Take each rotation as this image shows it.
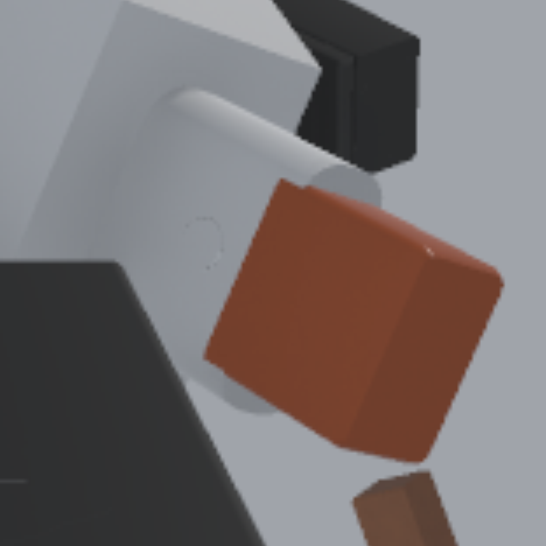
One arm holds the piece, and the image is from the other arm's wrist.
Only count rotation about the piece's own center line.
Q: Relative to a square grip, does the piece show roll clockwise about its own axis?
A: Yes
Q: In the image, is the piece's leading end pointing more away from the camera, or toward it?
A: Toward
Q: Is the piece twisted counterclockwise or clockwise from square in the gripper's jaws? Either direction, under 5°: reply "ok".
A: Clockwise
